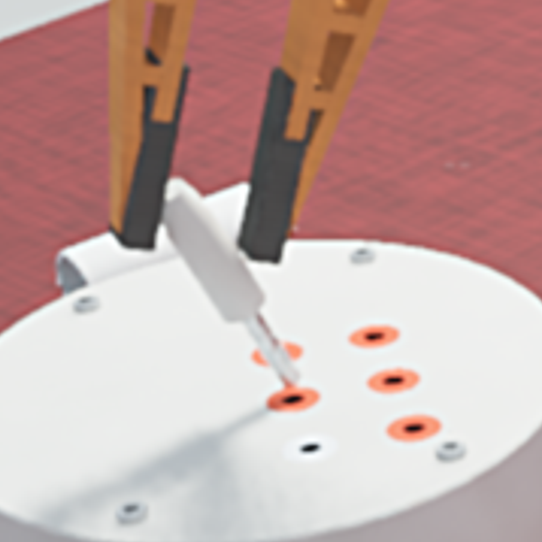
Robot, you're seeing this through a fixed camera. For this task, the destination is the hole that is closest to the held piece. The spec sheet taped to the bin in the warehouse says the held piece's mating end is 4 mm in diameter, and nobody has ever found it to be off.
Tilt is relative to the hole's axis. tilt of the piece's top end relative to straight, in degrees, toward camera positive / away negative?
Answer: +6°

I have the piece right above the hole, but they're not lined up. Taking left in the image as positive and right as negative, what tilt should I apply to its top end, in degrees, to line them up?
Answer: -20°

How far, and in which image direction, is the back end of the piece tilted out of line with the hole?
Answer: 20° to the left

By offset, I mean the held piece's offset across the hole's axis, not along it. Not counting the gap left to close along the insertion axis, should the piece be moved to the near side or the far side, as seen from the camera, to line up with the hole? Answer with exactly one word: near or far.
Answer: near

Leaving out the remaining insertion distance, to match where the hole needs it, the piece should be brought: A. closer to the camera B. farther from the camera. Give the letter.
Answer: A

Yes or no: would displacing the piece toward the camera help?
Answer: Yes
